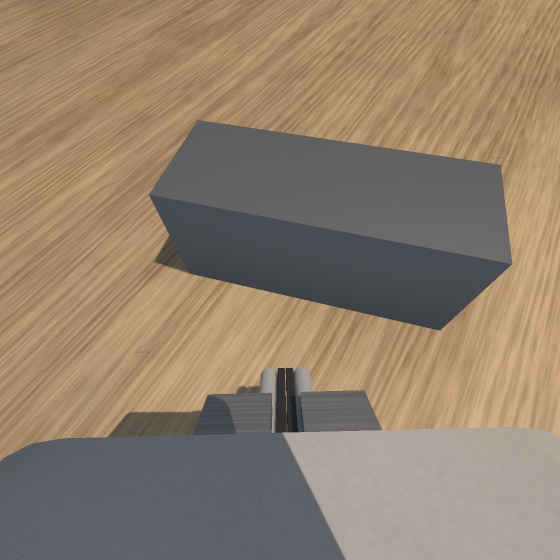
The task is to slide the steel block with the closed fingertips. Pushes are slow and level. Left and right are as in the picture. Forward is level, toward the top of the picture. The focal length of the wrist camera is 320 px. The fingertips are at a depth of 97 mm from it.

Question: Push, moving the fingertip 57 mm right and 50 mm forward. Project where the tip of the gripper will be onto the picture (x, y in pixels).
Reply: (434, 251)

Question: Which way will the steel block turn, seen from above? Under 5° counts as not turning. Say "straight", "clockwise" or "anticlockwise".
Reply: anticlockwise

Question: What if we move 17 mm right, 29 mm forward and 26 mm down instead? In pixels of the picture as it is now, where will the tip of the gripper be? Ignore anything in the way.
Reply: (326, 330)

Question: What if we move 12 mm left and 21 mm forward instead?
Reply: (251, 322)

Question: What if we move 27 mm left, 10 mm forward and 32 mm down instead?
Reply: (220, 379)
